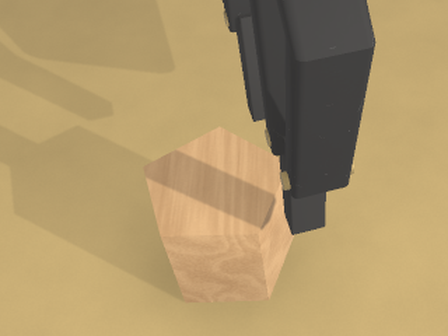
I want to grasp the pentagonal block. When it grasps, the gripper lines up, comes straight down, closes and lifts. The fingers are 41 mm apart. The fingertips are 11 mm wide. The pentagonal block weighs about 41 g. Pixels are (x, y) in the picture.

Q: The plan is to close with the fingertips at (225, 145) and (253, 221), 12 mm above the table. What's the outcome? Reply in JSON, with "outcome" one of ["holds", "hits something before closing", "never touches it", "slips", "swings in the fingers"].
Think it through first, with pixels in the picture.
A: Way in: a finger hits the pentagonal block at (260, 166).
Answer: {"outcome": "hits something before closing"}
